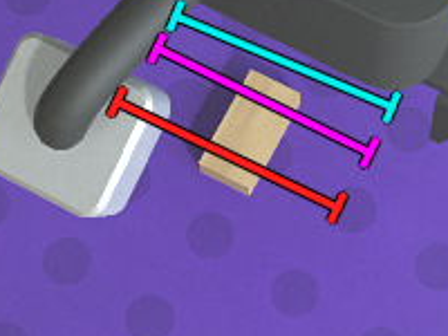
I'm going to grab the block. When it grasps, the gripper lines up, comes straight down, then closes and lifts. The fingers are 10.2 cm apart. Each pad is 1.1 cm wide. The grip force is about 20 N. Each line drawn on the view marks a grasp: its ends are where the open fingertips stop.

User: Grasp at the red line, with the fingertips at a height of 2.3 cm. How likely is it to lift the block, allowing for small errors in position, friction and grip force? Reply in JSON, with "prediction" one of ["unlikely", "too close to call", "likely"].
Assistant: {"prediction": "unlikely"}
